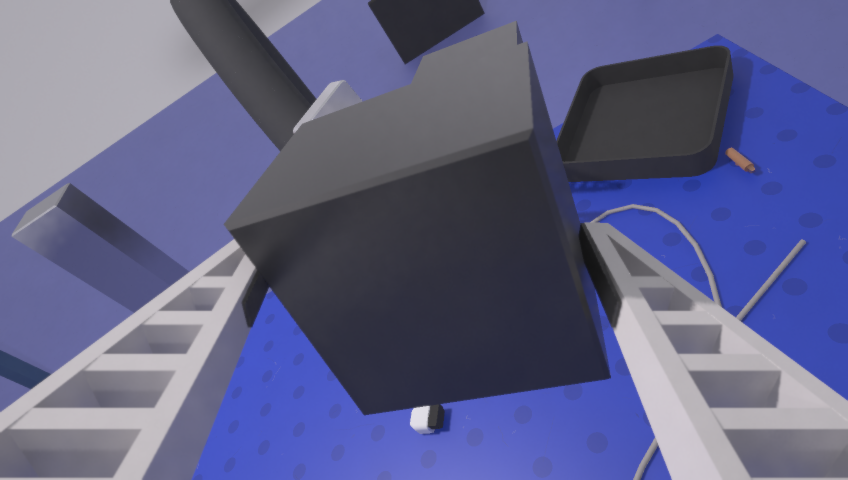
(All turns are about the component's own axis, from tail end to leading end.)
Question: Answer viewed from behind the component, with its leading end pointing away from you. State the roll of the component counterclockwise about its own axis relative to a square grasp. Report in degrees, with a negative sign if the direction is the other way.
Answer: 22
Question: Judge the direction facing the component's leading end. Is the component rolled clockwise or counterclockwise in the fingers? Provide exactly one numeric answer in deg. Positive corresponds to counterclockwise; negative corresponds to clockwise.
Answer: -22
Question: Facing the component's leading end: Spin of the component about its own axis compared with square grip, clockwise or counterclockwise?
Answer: clockwise
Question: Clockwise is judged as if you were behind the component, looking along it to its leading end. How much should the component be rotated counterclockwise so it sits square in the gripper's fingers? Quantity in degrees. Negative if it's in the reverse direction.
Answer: -22
